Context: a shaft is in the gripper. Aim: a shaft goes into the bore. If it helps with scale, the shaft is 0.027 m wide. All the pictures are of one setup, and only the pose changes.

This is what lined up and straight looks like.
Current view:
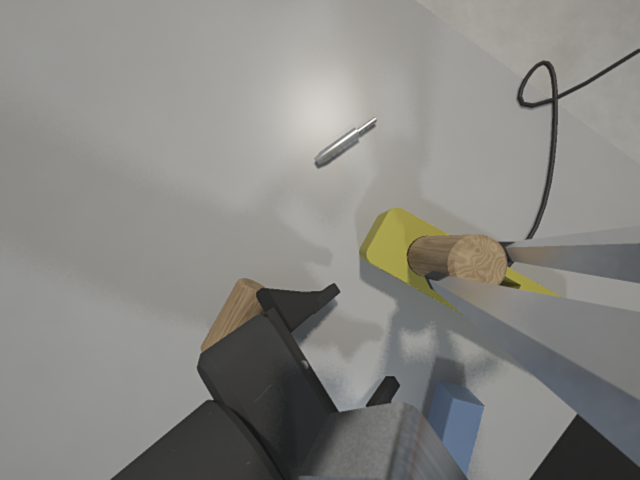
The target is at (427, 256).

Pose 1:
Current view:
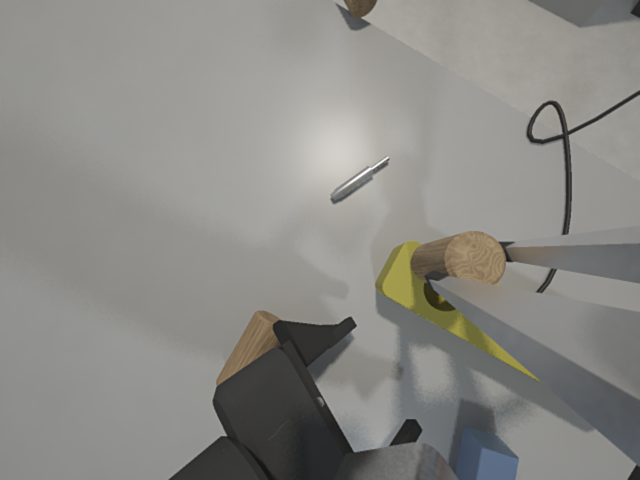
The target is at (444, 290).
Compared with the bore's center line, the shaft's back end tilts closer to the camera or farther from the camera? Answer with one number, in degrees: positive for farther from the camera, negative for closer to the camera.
1
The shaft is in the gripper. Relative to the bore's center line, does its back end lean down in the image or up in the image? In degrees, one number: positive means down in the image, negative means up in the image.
1
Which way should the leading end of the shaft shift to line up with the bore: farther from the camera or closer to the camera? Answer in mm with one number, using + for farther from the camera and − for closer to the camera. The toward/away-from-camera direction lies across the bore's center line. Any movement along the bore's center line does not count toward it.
9.0
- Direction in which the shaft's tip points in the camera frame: [0.05, 0.11, 0.99]
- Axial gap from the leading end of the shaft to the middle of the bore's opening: 0.3 mm
